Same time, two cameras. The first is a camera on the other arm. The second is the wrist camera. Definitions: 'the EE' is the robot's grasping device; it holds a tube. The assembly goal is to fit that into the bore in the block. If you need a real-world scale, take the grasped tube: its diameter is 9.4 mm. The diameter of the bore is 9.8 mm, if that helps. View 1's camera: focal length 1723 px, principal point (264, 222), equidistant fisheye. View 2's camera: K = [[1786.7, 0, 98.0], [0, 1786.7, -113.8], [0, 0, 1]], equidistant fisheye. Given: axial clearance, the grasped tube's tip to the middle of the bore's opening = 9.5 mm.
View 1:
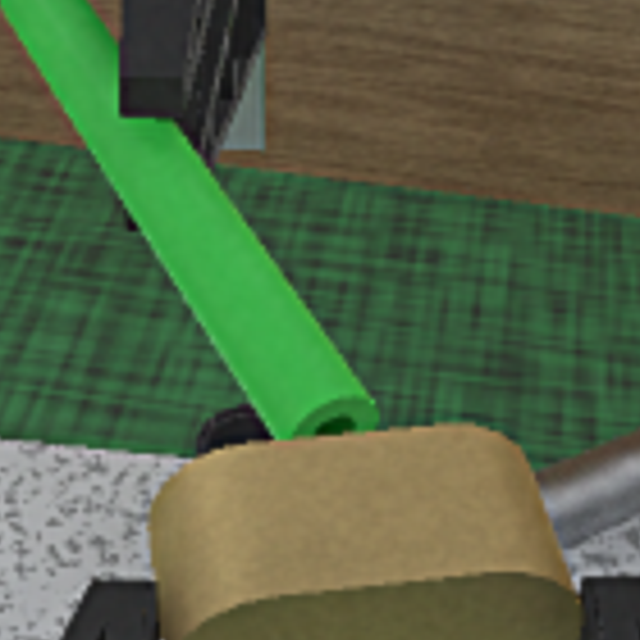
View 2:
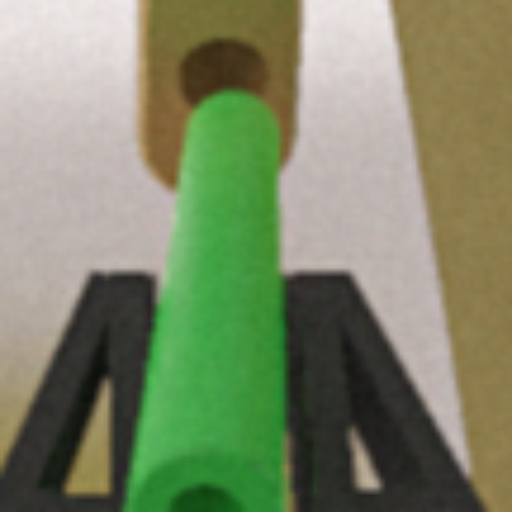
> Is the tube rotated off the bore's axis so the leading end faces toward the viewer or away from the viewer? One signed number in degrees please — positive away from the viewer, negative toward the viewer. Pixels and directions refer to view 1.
8.4

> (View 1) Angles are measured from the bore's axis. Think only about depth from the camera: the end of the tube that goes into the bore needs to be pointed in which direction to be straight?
Toward the camera

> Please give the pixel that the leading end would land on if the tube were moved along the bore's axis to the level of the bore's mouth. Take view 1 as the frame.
(351, 507)

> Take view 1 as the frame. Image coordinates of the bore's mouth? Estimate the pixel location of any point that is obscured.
(337, 504)

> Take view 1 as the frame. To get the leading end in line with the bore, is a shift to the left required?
Yes

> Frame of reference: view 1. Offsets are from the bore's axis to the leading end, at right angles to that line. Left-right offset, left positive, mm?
-1.1 mm

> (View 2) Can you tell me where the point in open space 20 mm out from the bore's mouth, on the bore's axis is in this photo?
(233, 186)

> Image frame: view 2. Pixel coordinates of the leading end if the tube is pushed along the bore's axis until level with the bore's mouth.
(228, 87)

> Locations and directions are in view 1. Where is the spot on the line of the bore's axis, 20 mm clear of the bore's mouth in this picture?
(301, 357)

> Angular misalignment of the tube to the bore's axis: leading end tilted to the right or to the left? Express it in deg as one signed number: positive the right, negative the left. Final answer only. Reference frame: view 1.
16.0

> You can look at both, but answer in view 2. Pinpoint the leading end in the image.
(233, 137)

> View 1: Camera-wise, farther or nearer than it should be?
Farther

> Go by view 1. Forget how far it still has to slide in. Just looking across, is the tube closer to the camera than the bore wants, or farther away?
farther away

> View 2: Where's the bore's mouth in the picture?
(223, 77)

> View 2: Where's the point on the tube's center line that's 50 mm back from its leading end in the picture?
(220, 321)

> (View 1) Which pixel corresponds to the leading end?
(333, 434)

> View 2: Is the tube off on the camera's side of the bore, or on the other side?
the other side

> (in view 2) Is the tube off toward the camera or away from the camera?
away from the camera
